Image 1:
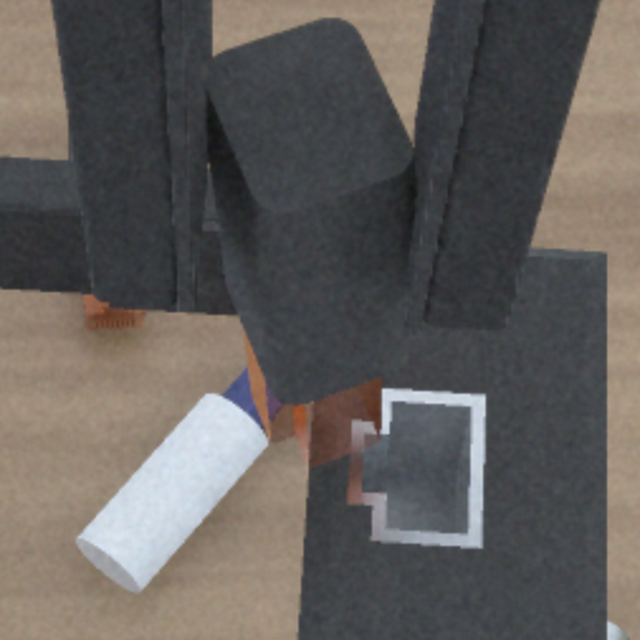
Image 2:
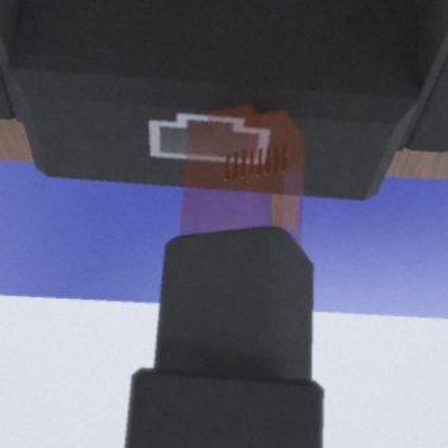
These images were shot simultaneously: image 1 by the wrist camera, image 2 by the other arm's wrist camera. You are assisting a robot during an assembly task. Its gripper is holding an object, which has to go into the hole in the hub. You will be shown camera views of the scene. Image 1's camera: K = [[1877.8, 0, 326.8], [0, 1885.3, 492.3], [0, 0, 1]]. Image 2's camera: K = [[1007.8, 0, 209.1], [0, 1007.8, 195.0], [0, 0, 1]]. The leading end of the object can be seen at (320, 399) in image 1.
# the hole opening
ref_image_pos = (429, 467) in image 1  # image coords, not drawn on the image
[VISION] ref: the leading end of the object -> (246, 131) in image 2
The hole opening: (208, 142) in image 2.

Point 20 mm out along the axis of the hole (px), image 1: (450, 364)
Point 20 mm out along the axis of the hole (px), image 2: (196, 296)
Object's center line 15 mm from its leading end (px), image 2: (240, 251)
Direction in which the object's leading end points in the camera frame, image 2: [0.06, -0.89, 0.46]
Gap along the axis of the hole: 0.3 cm
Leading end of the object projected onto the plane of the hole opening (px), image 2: (248, 106)
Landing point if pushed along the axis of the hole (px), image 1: (319, 415)

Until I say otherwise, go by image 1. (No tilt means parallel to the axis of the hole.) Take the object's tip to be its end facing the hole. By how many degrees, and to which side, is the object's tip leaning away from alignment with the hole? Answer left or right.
3 degrees, right

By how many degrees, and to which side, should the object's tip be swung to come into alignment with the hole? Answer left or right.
3 degrees, left

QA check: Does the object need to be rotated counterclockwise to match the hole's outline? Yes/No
No

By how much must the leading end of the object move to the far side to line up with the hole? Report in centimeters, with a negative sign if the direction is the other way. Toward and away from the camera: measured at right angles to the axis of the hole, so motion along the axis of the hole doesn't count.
-0.4

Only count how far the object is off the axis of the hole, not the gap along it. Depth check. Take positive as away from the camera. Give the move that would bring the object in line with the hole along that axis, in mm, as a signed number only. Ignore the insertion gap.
-4
